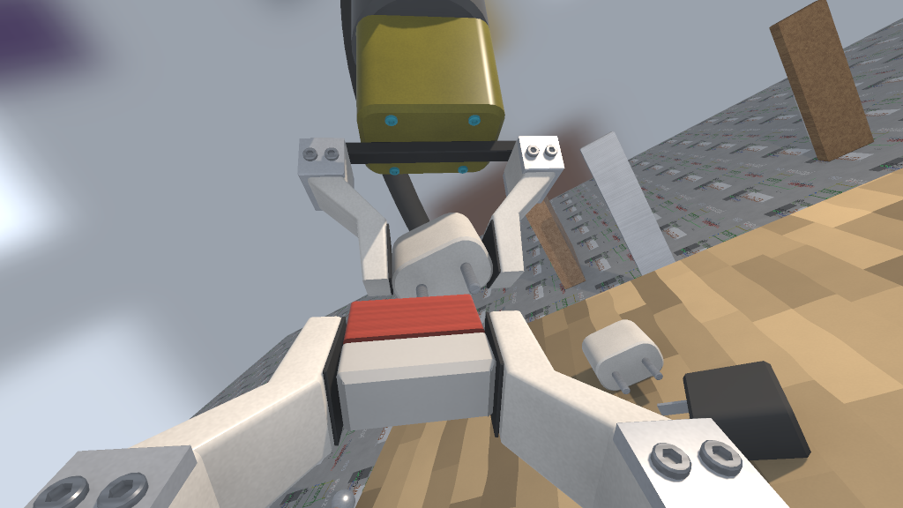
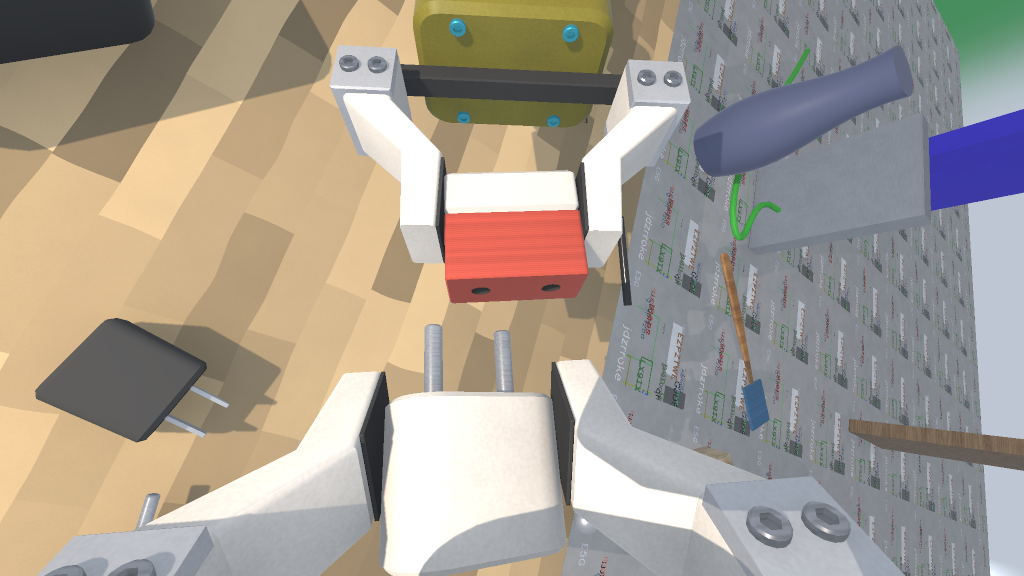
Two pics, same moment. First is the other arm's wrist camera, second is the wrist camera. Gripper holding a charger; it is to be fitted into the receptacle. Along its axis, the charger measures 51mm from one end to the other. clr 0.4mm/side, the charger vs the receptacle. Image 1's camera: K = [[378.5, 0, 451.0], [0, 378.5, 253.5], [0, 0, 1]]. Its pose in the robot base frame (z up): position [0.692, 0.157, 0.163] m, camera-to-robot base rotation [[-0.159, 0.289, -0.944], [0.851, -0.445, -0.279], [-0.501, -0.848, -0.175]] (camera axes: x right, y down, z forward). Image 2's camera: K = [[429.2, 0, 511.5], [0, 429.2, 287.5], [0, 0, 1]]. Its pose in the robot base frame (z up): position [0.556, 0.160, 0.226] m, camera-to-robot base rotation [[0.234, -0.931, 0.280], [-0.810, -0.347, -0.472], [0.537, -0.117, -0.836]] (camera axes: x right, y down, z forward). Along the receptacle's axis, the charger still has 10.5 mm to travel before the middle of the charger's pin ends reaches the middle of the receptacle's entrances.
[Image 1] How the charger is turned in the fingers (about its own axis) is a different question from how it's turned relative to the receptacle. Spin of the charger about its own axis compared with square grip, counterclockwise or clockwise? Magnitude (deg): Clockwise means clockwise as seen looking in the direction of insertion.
clockwise, 25°
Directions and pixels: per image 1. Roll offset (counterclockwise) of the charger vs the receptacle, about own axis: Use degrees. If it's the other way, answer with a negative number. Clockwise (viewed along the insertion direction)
-25
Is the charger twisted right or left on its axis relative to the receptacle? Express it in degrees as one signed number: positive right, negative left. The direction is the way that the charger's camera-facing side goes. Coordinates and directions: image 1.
-25
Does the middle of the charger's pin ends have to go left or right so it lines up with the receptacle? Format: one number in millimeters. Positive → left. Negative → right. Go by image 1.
13.0
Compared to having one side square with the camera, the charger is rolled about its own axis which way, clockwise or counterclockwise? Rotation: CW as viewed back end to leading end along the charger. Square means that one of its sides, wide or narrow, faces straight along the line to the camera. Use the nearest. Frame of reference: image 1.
clockwise
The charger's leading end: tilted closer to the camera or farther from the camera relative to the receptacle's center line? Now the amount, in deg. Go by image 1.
0°
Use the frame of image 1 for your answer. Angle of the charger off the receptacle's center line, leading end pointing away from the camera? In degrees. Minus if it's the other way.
0
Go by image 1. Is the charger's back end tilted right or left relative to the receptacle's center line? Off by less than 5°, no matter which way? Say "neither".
neither
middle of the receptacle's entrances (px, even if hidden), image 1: (413, 321)
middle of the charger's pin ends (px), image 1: (449, 301)
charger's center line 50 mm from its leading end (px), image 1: (435, 246)
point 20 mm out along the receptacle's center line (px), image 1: (410, 290)
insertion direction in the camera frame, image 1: [0.14, 0.39, -0.91]
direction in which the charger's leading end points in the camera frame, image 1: [0.14, 0.39, -0.91]
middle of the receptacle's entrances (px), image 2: (516, 289)
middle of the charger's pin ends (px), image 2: (468, 328)
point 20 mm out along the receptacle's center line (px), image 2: (521, 362)
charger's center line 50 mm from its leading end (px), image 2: (476, 552)
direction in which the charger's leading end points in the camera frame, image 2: [-0.07, -0.92, 0.38]
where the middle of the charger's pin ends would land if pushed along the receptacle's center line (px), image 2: (467, 291)
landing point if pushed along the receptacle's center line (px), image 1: (454, 318)
